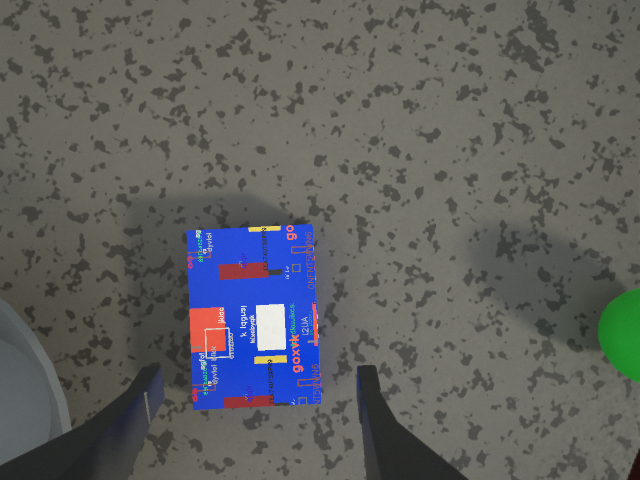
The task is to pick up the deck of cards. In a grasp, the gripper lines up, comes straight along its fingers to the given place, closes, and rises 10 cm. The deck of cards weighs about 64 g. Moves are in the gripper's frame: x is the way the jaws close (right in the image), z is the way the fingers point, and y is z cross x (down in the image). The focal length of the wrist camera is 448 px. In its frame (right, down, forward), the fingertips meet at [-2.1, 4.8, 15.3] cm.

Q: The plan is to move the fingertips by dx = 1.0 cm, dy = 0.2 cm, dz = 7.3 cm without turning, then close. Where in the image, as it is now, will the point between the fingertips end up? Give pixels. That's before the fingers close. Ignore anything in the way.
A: [299, 298]

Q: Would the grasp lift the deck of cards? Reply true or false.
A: false

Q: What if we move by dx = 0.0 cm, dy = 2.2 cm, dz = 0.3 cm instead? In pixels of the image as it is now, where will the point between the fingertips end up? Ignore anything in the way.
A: [264, 429]

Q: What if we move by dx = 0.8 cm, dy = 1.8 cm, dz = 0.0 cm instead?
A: [284, 426]

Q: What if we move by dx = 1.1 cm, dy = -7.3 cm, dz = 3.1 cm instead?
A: [292, 155]
